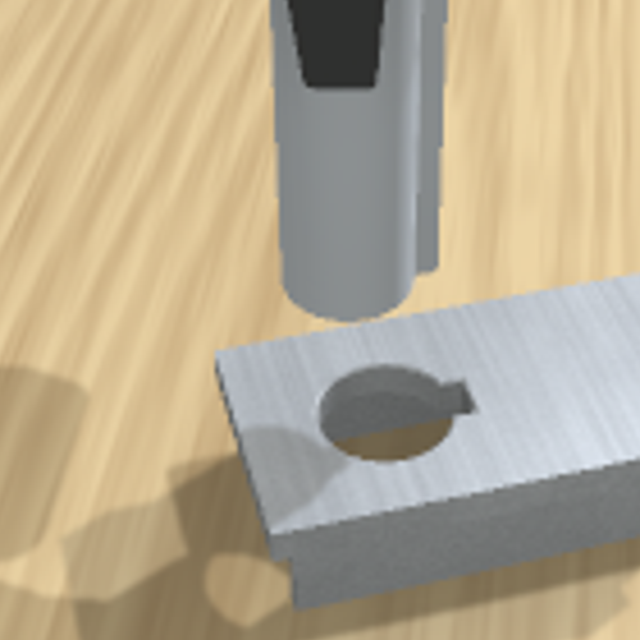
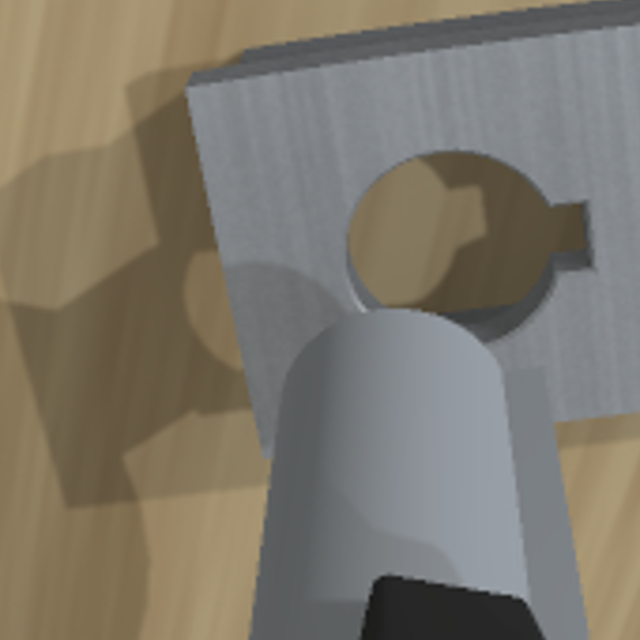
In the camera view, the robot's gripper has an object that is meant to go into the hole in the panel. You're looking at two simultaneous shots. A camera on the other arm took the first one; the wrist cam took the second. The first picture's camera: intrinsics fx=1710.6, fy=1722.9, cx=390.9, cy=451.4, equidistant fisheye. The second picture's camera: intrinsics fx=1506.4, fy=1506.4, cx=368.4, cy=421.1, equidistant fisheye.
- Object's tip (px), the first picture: x=348, y=276
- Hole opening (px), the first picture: x=385, y=411
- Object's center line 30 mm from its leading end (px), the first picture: x=346, y=108
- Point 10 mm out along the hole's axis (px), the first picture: x=384, y=364
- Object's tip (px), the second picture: x=395, y=412
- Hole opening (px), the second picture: x=452, y=255
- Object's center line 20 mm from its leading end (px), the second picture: x=394, y=549
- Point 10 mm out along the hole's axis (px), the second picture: x=455, y=294
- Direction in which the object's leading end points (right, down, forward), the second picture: [0.02, -0.51, 0.86]
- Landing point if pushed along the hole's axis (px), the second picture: x=396, y=274
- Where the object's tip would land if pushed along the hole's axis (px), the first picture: x=351, y=424

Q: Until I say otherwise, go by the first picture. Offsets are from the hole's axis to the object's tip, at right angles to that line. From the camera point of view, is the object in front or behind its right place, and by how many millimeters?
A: In front, 3 mm

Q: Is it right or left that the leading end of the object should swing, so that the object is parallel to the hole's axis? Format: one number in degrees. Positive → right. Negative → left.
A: 1

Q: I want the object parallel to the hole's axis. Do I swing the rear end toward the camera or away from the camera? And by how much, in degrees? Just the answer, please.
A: Away, 2 degrees

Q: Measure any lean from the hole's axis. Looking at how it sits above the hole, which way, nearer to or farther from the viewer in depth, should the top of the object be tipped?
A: Away from the viewer

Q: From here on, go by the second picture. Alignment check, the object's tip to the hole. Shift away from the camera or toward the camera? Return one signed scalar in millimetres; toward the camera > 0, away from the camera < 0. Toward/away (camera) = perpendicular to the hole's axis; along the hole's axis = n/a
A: 2

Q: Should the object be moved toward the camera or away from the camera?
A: toward the camera
